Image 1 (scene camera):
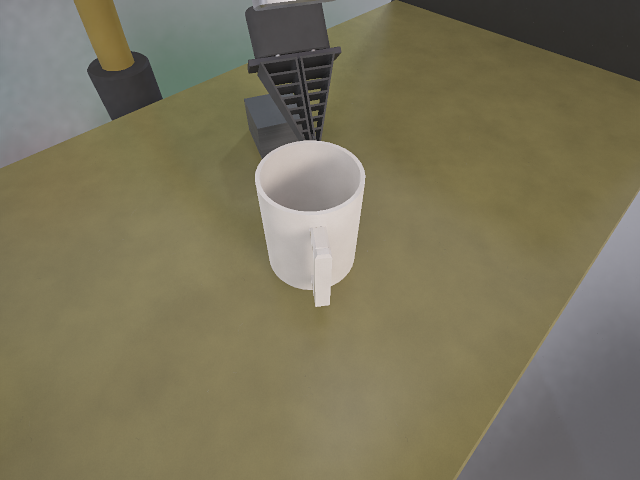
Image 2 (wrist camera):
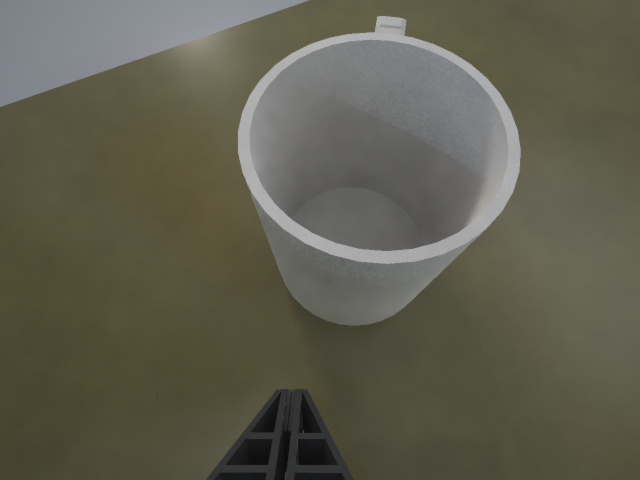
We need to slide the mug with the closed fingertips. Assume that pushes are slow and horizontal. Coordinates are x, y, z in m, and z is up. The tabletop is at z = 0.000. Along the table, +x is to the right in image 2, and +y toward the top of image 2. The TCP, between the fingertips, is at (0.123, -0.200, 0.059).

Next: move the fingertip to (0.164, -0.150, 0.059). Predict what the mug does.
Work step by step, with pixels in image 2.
The push goes from (292, 408) to (402, 262).
In image 2, it goes mostly up.
The center of mass is at (360, 204). Projected to the push's height, it's at (364, 187).
The push's line passes right of the center of mass.
Pushing up, right of the center of mass, turns it counterclockwise.
Answer: It slides, and turns counterclockwise by about 15° (seen from above).

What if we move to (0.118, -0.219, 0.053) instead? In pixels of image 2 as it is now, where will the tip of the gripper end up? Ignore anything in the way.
(276, 471)

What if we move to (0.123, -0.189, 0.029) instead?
(299, 375)
